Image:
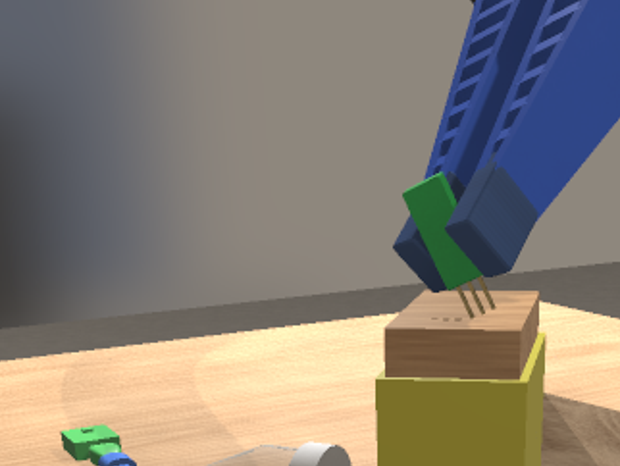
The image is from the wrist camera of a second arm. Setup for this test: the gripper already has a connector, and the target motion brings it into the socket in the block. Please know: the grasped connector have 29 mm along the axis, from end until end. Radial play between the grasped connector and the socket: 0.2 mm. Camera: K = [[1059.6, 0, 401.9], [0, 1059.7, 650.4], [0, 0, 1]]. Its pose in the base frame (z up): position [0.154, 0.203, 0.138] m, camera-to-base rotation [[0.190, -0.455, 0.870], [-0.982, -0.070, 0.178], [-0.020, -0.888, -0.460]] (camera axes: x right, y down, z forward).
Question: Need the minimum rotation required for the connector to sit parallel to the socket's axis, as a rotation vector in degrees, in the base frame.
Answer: [25, 8, 0]
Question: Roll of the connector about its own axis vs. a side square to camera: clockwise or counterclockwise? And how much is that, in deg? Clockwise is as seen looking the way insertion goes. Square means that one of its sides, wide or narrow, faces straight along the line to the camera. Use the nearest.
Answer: Can't tell exactly from this view: somewhere between 35° clockwise and 2° clockwise. I'd look again from closer, or from another side.
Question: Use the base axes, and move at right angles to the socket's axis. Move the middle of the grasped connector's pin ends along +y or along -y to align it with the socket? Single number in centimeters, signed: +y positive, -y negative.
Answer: 0.8
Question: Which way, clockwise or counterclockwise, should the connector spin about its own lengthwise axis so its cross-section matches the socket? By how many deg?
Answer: Hard to tell from this view: probably between 17° clockwise and 16° counterclockwise. A closer look or another angle would help.
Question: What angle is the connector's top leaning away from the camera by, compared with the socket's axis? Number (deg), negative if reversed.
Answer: -5
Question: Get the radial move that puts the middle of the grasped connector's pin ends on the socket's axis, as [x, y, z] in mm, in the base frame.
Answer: [0.1, 8.1, 0.0]
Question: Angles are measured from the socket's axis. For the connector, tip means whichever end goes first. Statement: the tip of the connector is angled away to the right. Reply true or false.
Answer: true
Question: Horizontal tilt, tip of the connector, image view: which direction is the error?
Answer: Right
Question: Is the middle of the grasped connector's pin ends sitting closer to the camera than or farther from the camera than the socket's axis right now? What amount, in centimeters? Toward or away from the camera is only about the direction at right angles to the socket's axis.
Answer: Can't tell exactly from this view: somewhere between 0.6 cm closer and 0.4 cm farther. I'd look again from closer, or from another side.
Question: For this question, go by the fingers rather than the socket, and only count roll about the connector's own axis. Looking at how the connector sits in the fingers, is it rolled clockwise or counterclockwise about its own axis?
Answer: counterclockwise
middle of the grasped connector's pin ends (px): [483, 313]
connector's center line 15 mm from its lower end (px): [452, 247]
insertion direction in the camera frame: [0.02, 0.89, 0.46]
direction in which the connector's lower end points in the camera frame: [0.46, 0.76, 0.45]
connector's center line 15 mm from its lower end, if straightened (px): [484, 238]
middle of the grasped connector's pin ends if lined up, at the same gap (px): [446, 313]
